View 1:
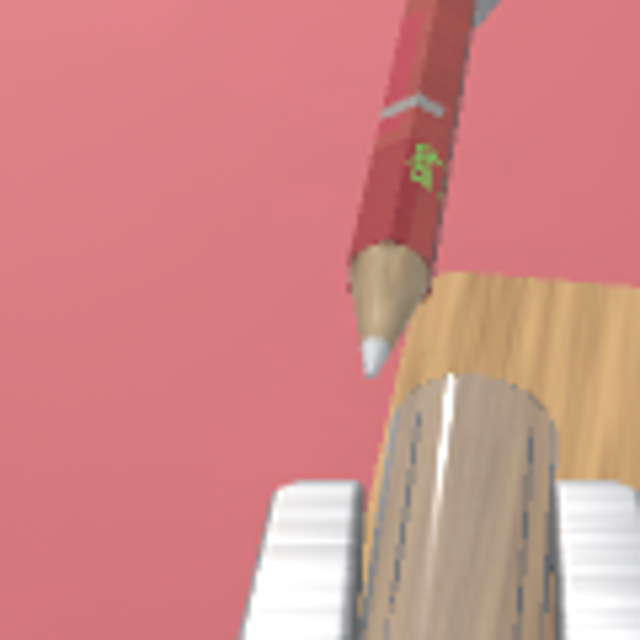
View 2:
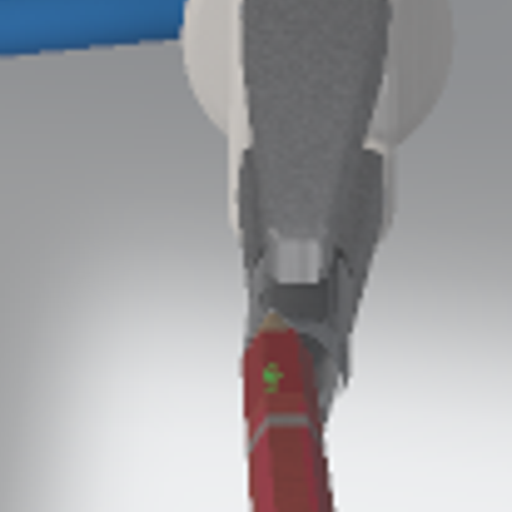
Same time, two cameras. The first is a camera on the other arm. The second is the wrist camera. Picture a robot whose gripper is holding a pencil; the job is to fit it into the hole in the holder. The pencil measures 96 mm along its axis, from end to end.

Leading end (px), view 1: (370, 375)
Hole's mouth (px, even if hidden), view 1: (474, 433)
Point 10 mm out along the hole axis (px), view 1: (484, 336)
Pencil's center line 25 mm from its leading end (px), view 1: (408, 181)
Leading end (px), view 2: (272, 311)
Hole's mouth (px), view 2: (295, 369)
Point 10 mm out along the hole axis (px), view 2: (293, 409)
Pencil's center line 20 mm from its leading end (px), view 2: (280, 393)
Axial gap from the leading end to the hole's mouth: 2.4 mm
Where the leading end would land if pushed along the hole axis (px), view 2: (272, 303)
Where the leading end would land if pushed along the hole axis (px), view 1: (366, 399)

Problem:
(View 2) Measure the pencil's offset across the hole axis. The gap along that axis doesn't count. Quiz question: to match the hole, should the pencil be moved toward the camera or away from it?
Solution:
Away from it

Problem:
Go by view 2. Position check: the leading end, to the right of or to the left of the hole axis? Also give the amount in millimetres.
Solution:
3.1 mm left

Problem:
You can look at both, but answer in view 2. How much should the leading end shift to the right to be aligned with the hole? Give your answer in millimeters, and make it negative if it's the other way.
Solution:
3.1
